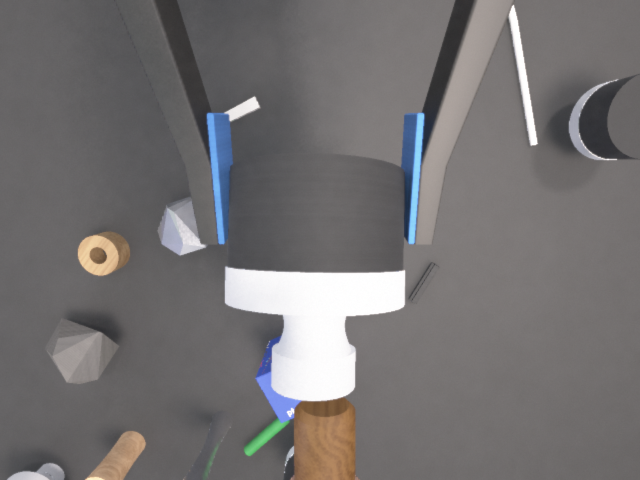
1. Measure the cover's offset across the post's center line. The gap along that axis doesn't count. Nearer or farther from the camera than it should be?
nearer

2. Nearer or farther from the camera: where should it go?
farther

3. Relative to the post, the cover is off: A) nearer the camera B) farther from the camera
A

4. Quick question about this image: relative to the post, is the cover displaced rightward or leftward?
It's displaced leftward.

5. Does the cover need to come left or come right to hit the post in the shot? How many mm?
Right, 3.5 mm

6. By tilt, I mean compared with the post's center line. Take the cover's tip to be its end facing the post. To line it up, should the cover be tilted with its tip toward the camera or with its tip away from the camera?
Tilt it 5° with its tip away from the camera.

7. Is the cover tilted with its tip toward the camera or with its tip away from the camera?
It's tilted 5° with its tip toward the camera.

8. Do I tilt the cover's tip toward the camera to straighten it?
No.
